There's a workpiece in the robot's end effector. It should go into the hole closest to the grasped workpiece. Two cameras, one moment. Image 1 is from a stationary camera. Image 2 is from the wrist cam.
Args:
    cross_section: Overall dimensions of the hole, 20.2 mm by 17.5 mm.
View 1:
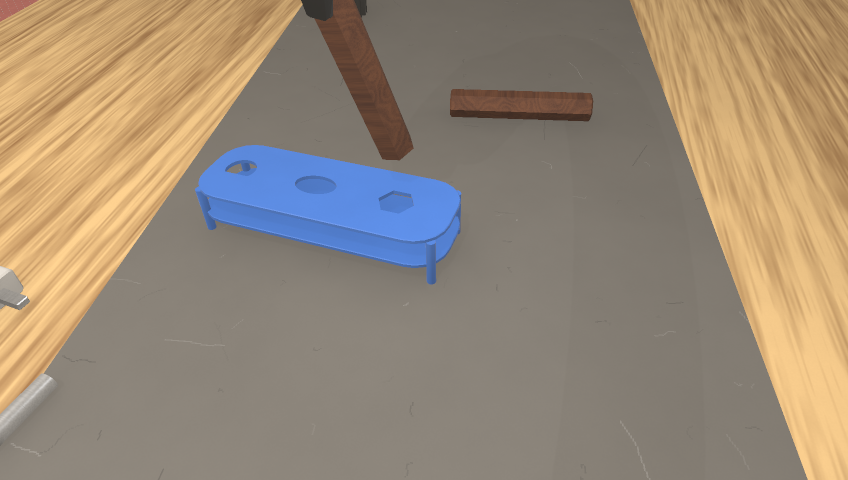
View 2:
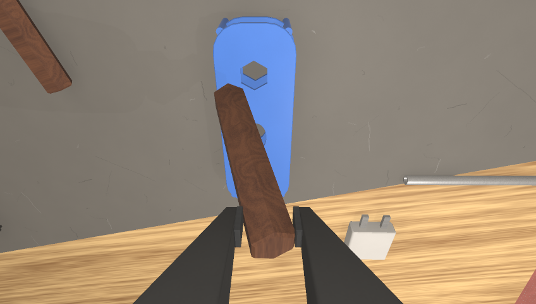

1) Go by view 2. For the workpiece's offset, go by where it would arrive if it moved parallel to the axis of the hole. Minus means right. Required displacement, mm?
-13 mm

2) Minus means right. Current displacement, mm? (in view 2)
13 mm

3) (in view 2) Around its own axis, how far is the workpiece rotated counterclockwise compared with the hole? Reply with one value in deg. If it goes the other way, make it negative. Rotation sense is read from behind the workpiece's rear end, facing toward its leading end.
0.1

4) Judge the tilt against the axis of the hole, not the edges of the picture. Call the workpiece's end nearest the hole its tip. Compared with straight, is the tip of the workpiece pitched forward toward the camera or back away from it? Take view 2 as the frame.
The tip is pitched forward toward the camera.

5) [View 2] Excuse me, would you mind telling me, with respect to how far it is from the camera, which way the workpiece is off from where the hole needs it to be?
Too far from the camera

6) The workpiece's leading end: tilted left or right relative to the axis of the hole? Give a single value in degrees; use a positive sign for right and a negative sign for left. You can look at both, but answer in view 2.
-17.0
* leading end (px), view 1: [397, 149]
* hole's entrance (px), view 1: [396, 201]
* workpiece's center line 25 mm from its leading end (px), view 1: [381, 113]
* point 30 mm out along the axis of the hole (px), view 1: [392, 153]
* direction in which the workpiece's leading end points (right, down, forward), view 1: [0.27, 0.59, 0.76]
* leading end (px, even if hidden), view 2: [228, 96]
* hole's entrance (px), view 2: [254, 75]
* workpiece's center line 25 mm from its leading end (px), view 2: [236, 122]
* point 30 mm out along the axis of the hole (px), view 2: [252, 95]
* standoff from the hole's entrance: 23 mm
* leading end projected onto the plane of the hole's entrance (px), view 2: [232, 81]
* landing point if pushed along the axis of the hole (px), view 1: [399, 184]

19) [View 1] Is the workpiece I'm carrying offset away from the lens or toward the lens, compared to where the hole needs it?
It's offset away from the lens.

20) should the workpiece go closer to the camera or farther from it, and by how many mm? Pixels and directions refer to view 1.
closer to the camera, 15 mm
